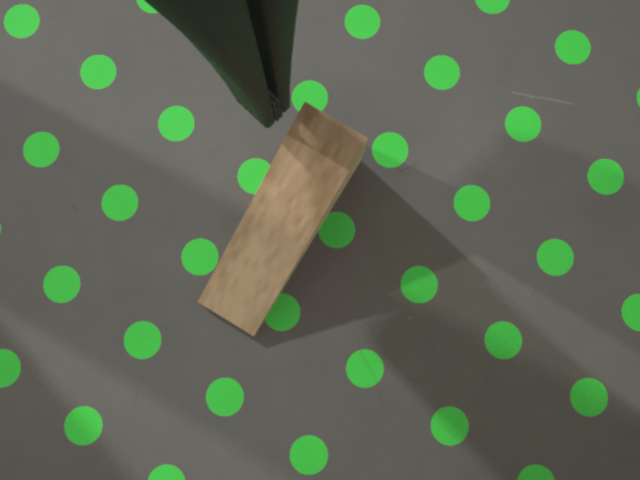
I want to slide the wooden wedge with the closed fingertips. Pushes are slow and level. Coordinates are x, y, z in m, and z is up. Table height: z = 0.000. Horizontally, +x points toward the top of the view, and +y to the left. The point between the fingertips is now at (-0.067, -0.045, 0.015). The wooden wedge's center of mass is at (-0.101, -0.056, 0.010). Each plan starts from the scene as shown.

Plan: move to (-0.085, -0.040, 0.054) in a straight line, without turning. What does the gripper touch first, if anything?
Nothing

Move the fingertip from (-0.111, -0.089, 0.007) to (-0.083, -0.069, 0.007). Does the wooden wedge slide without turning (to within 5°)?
No

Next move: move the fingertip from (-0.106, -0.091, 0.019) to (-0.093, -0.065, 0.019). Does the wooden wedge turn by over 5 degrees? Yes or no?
Yes

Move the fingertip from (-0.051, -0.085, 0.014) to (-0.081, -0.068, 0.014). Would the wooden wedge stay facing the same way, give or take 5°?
Yes

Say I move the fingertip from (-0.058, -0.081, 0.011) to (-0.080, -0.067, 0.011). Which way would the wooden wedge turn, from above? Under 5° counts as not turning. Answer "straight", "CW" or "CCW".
straight

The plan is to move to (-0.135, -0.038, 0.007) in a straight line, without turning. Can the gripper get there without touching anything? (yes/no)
no
